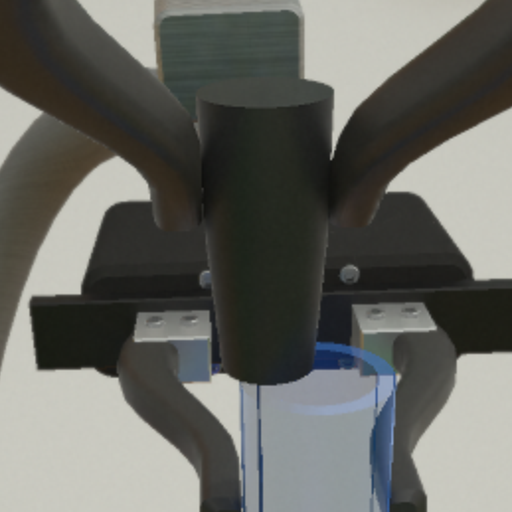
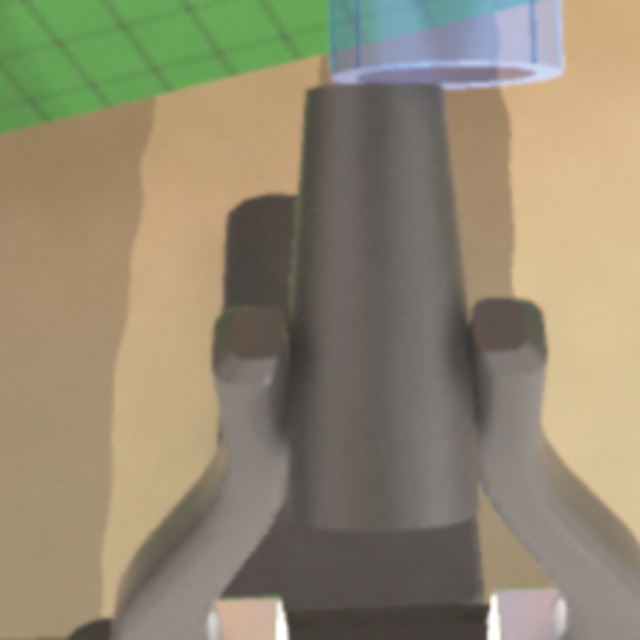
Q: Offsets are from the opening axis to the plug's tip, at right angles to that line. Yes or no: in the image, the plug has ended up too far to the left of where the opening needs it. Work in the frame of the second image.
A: Yes

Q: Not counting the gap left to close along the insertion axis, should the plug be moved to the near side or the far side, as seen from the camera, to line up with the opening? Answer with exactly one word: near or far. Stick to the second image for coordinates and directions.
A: far

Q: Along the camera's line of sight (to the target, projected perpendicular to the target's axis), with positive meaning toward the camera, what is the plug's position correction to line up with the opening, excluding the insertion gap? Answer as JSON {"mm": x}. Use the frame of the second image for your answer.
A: {"mm": -2.2}

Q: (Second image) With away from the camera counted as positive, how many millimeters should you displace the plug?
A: 2.2 mm
